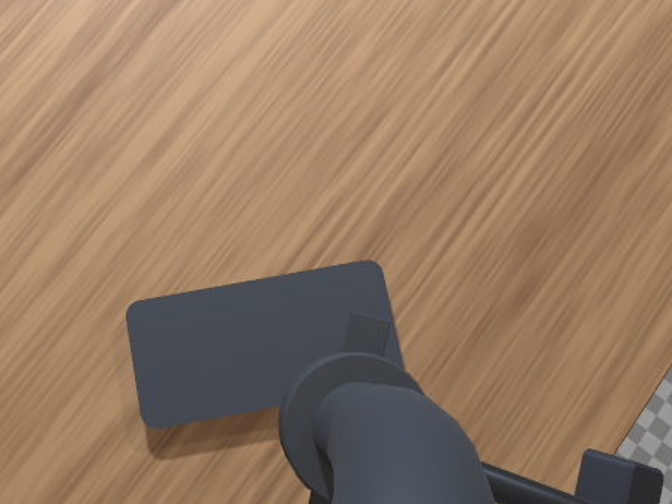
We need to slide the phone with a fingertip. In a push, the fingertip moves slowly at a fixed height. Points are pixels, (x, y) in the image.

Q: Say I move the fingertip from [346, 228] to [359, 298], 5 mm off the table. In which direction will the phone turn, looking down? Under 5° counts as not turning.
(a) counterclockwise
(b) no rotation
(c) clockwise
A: c

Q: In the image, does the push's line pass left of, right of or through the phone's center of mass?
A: Right of it

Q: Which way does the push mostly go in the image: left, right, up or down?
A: down
